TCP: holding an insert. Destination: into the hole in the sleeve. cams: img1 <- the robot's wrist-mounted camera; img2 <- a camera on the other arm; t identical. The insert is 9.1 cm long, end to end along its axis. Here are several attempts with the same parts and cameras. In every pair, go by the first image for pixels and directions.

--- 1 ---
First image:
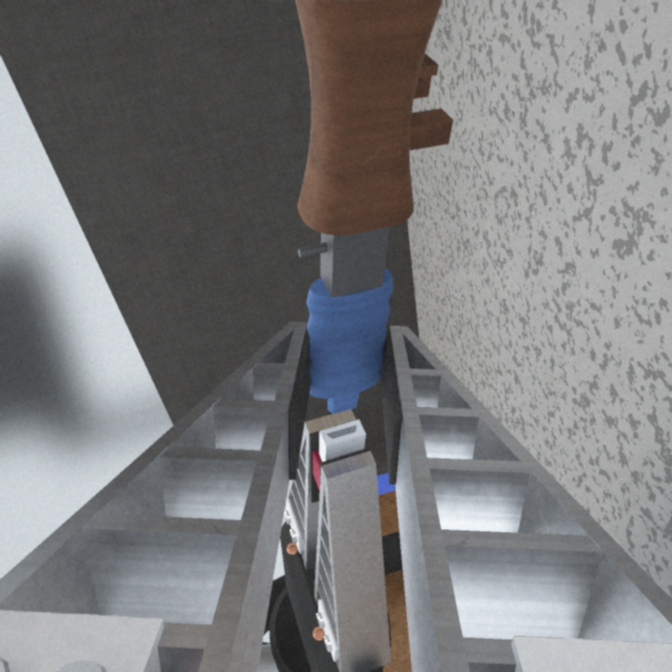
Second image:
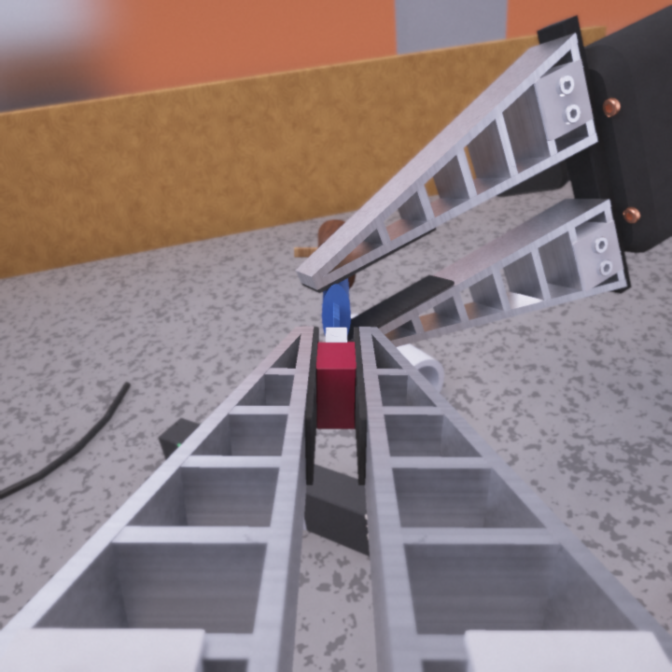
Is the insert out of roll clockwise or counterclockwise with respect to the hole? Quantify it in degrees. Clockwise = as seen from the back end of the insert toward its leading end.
0°

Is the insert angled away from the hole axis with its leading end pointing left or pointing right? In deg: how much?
0°

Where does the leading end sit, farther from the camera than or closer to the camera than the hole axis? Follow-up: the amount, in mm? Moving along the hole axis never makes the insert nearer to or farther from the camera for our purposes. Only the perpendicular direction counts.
0.1 mm closer

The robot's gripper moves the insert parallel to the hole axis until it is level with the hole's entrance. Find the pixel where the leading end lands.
(342, 432)

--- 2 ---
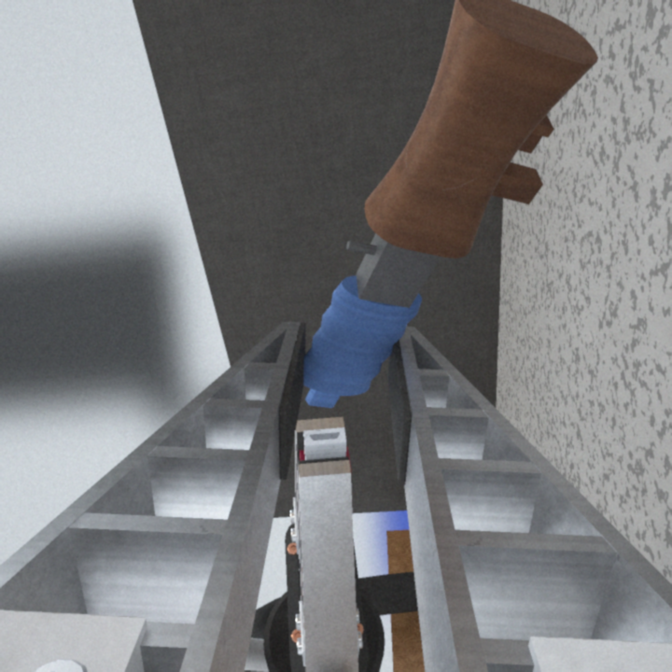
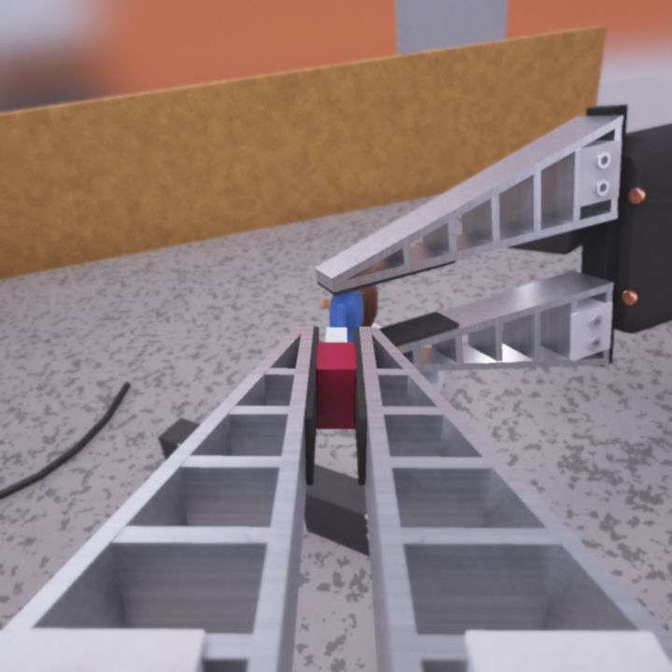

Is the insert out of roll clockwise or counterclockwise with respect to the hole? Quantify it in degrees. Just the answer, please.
2° clockwise

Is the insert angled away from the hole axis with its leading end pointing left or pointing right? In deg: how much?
17° left

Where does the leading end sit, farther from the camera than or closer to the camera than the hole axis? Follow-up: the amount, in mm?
0.9 mm closer

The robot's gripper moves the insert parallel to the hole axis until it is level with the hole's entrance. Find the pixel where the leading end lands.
(321, 439)

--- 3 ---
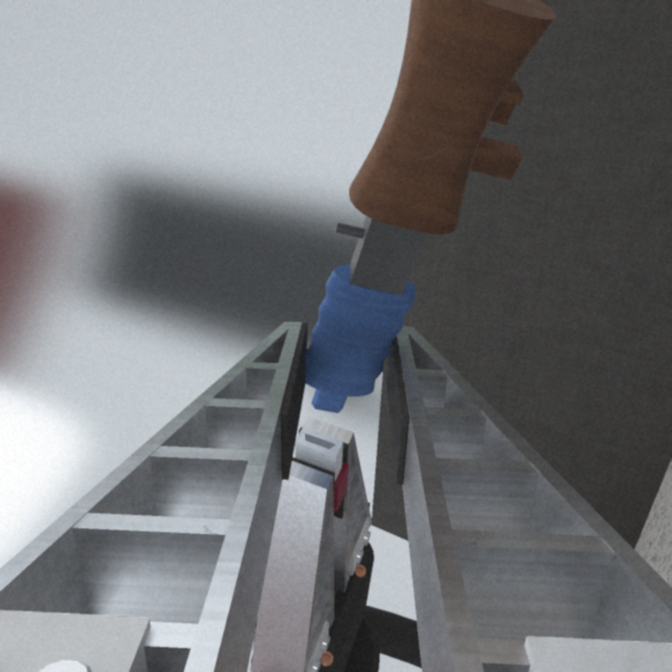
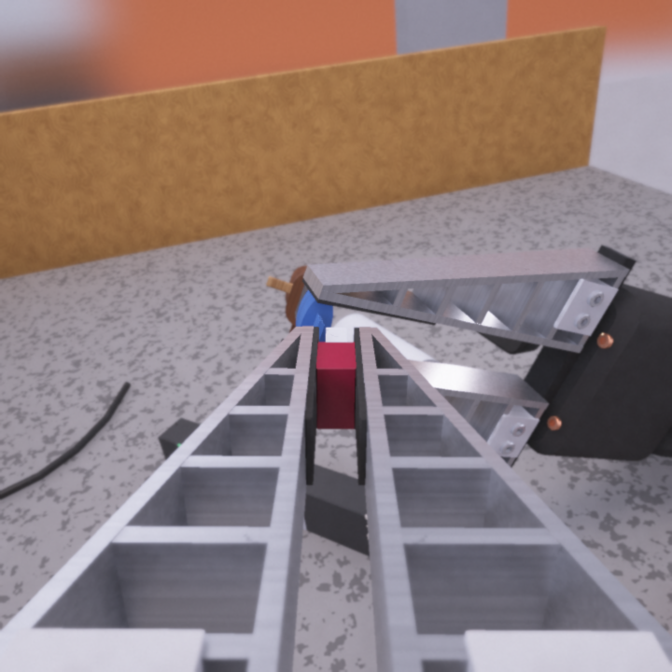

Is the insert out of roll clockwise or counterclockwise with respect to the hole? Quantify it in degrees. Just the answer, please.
20° counterclockwise

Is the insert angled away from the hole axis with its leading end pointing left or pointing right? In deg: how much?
12° left

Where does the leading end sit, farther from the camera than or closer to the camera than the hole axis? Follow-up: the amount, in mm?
4.3 mm farther

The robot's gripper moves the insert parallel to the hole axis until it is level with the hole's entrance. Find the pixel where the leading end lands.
(326, 427)
